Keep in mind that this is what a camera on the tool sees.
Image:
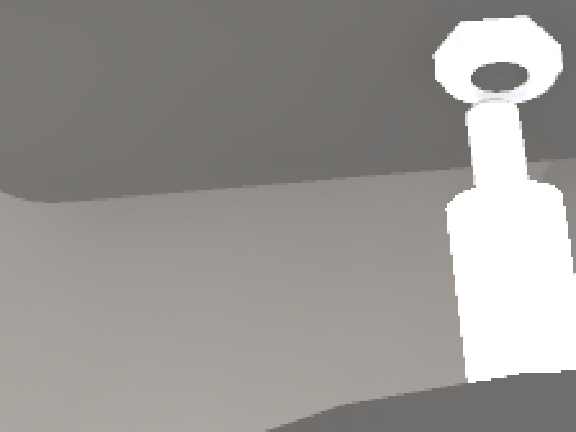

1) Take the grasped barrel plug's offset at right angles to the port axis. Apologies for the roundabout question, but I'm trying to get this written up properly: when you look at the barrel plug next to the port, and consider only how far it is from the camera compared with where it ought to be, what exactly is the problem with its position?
It's too far from the camera
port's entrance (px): [499, 77]
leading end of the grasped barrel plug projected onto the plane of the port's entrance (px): [490, 94]
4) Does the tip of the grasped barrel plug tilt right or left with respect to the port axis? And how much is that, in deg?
2 degrees left
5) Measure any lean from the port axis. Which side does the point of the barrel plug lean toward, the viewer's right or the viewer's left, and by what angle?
The viewer's left, 2°
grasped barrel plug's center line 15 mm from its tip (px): [509, 241]
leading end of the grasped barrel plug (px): [491, 106]
